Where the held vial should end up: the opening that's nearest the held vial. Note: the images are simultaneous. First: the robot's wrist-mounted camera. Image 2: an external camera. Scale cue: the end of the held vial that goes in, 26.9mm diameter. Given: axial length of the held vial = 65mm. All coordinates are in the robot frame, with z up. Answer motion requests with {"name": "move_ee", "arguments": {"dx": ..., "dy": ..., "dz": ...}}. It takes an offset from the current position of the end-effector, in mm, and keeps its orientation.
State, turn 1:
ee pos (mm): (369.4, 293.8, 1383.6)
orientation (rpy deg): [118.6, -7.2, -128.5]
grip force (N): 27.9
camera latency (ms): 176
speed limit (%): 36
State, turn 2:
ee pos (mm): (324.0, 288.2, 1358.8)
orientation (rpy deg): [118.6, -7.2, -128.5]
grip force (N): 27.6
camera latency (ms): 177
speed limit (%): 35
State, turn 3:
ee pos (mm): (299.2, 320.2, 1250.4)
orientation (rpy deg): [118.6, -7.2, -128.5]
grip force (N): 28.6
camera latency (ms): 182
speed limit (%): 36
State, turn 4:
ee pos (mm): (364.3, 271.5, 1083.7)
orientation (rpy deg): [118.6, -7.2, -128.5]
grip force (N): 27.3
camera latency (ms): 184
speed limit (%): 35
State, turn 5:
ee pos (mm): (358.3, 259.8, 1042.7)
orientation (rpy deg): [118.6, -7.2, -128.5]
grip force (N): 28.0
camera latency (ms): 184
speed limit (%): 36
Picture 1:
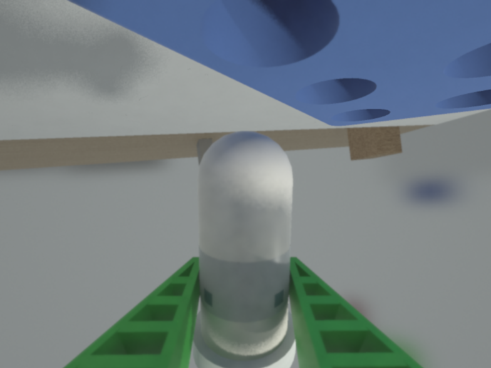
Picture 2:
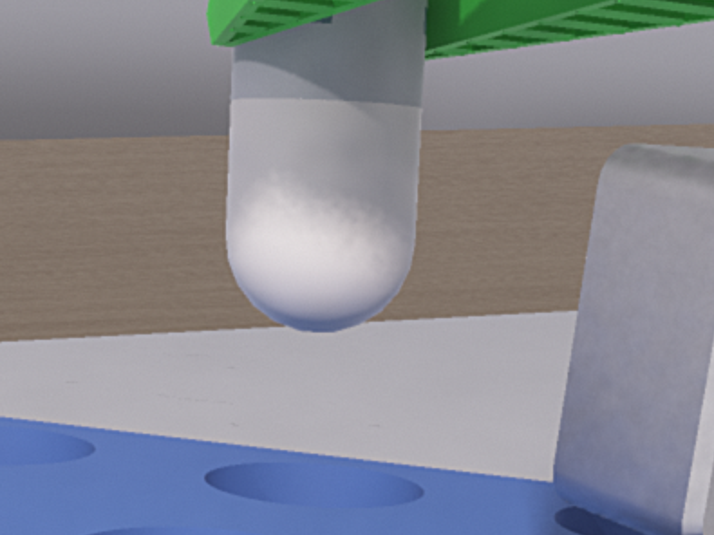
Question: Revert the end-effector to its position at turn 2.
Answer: {"name": "move_ee", "arguments": {"dx": -34.3, "dy": 28.4, "dz": 316.1}}
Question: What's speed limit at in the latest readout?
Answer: 36%
